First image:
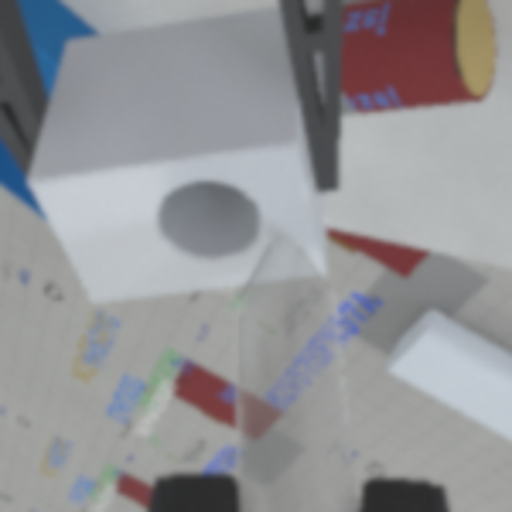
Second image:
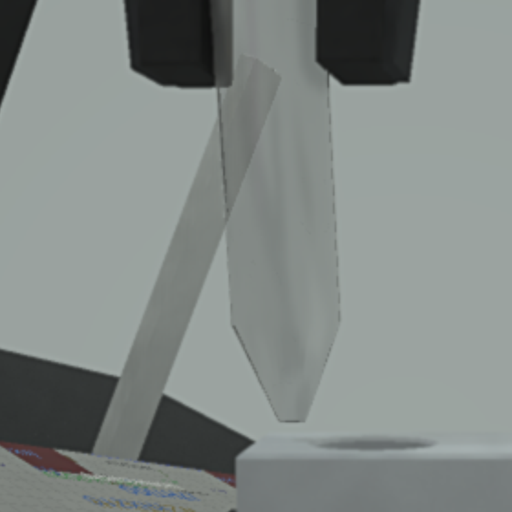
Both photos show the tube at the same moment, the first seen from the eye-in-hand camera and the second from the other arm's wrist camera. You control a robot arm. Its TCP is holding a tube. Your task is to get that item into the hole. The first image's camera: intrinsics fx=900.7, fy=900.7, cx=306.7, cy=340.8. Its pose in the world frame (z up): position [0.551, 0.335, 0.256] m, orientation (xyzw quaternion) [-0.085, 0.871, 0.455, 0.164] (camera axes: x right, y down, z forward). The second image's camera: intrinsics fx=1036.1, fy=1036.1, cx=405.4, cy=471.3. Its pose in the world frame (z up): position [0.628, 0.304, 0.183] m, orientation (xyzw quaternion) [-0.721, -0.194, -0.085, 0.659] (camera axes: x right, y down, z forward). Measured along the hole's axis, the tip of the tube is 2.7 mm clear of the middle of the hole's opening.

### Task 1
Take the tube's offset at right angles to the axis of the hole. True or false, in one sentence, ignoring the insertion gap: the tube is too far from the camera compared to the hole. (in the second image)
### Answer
True, it is too far from the camera.
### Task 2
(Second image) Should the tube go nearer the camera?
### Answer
Yes
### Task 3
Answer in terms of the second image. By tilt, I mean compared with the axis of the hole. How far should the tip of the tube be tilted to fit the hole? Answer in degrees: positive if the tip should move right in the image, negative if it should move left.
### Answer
-2°
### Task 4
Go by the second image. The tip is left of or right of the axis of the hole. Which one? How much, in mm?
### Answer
Left, 11.4 mm
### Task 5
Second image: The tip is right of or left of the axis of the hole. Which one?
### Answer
Left
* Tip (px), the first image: [283, 241]
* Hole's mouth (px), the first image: [209, 223]
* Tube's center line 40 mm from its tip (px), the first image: [294, 448]
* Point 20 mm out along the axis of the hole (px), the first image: [201, 315]
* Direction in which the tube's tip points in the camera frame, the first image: [-0.05, -0.78, 0.63]
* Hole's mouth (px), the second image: [373, 442]
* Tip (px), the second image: [292, 421]
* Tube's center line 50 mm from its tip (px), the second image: [271, 56]
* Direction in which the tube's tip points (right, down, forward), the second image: [0.04, 0.99, 0.12]
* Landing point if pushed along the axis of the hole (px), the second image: [292, 440]
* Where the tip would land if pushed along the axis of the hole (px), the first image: [283, 230]
